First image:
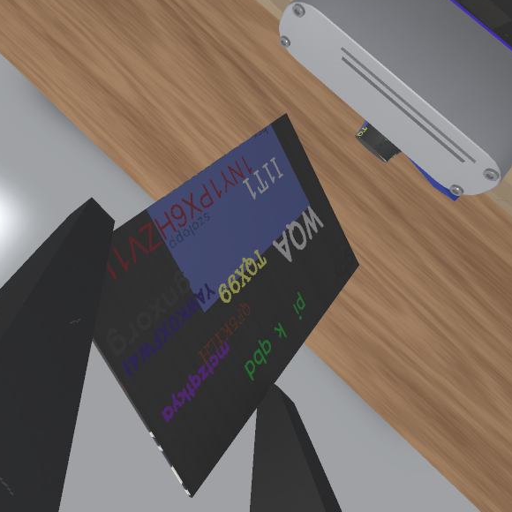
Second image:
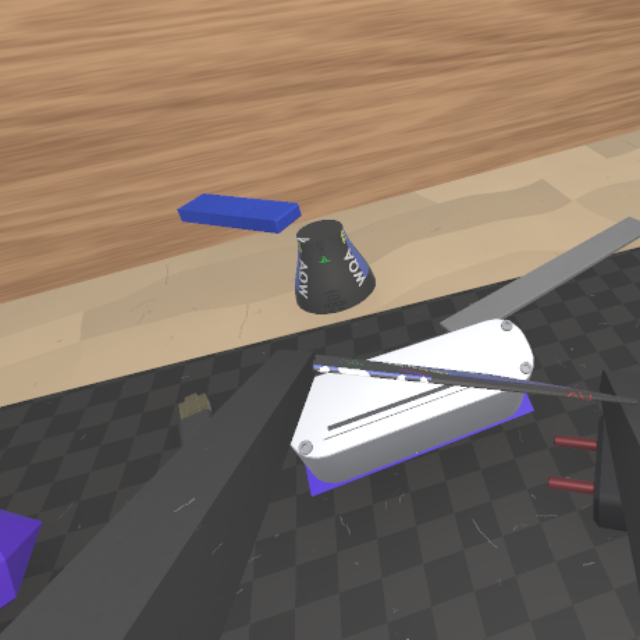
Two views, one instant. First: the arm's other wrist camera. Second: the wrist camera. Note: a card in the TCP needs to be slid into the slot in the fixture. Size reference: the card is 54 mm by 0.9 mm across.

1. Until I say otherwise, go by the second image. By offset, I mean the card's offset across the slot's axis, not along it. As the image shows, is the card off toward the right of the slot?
Yes

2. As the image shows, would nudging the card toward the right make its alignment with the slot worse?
Yes

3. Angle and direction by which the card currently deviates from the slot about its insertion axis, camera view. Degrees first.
24° clockwise

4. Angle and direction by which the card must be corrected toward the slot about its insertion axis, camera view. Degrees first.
24° counterclockwise

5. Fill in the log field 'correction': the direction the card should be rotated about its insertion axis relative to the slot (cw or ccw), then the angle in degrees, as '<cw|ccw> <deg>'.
ccw 24

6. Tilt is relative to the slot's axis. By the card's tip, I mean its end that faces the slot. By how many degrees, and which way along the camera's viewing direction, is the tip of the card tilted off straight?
27° away from the camera

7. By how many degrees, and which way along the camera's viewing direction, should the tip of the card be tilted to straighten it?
27° toward the camera

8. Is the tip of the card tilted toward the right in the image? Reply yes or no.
no

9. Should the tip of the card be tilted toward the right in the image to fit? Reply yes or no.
yes

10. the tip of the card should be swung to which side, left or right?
right

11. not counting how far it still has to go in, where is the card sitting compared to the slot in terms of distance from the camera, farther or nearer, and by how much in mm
nearer, 5 mm

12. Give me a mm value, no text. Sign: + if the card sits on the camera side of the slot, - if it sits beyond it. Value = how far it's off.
5

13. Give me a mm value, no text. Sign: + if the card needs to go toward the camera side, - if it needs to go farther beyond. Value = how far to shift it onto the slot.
-5
